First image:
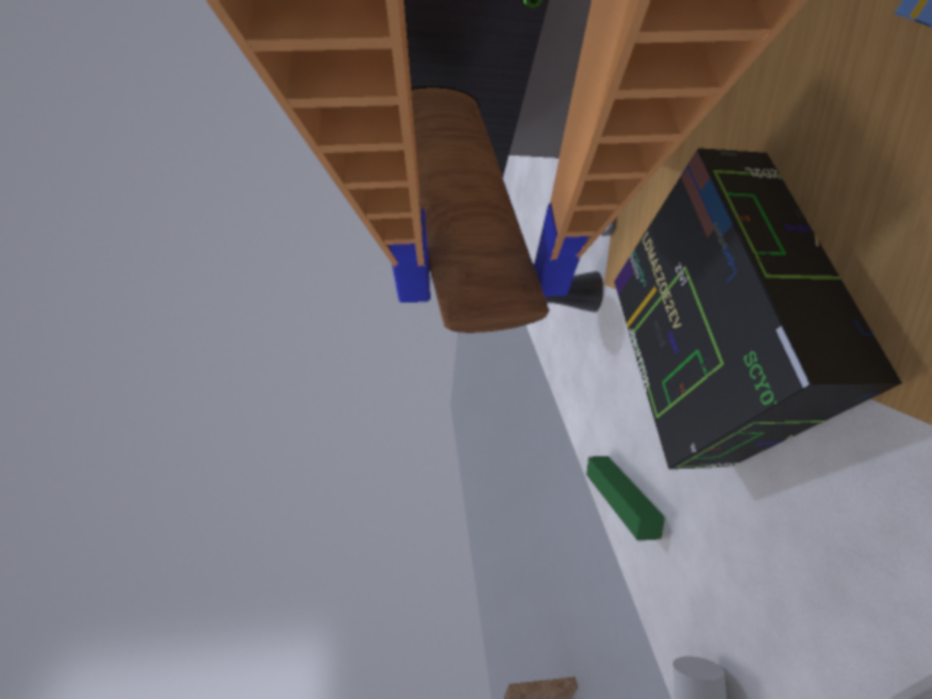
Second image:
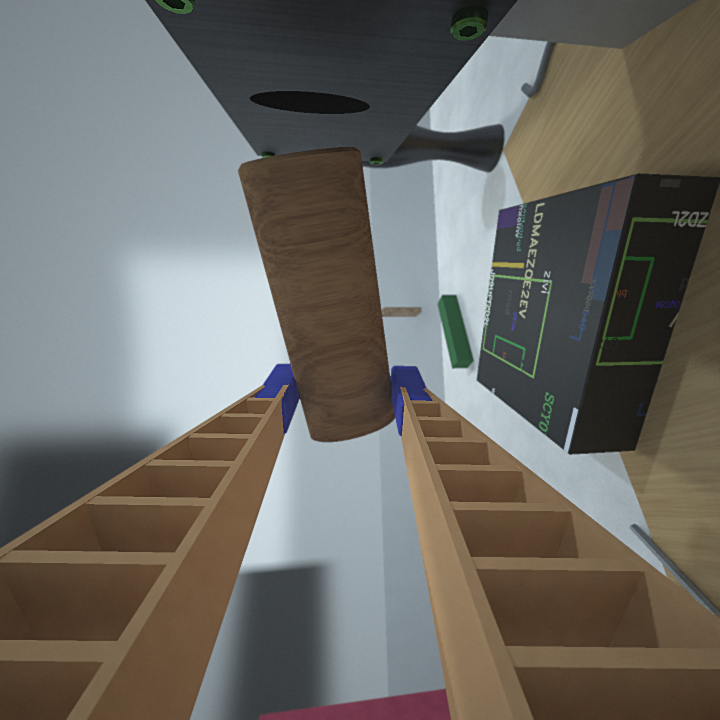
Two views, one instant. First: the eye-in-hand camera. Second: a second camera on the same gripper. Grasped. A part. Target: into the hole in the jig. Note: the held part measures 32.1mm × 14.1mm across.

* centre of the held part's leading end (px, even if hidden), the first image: [433, 104]
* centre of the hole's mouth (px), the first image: [437, 103]
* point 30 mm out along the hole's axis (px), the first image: [441, 159]
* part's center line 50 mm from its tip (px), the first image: [468, 219]
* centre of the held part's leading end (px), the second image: [299, 156]
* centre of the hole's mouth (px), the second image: [311, 103]
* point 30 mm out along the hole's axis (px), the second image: [314, 223]
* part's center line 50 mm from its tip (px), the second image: [335, 336]
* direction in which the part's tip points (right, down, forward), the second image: [-0.15, -0.90, -0.41]
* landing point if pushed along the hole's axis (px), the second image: [296, 85]
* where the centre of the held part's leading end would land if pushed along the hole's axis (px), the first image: [431, 78]
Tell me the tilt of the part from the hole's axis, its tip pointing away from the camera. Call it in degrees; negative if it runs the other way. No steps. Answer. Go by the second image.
-3
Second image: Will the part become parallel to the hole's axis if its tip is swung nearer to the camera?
no
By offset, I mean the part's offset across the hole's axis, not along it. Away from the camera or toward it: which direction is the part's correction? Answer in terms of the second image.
Away from the camera.
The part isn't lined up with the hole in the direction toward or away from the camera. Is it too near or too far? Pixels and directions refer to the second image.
Too near
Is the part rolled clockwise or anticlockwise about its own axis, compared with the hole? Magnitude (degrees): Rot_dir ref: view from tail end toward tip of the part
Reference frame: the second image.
clockwise, 5°
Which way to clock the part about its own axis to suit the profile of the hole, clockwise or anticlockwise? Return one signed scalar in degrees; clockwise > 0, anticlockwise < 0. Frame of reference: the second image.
-5
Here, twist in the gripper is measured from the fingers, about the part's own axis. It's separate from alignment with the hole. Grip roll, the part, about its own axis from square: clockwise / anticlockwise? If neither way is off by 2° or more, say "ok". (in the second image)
clockwise
